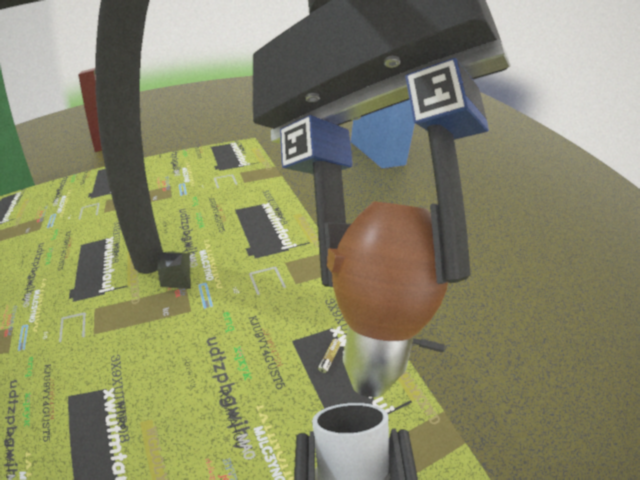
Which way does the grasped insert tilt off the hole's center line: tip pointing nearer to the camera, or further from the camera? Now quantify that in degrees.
9° further
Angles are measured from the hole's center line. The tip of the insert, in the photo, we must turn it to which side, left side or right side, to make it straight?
right
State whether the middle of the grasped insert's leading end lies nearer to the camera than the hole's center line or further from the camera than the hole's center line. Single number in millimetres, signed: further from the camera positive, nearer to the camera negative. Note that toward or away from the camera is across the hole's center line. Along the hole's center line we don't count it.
8
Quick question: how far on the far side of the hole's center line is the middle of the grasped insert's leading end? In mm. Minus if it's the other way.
8
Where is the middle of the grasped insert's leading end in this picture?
(369, 388)
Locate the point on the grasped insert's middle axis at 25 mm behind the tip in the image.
(381, 326)
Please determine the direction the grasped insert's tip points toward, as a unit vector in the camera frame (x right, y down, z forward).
[-0.12, 0.99, 0.11]
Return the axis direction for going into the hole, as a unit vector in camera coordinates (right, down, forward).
[0.08, 0.99, -0.07]
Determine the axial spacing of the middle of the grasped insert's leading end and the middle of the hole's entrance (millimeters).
8
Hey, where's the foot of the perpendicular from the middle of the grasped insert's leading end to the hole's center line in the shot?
(349, 399)
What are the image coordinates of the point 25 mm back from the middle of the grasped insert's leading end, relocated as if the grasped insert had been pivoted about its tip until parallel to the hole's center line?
(365, 323)
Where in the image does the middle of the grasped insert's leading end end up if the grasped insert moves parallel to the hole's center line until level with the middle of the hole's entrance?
(370, 407)
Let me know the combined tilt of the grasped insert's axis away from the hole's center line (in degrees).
15
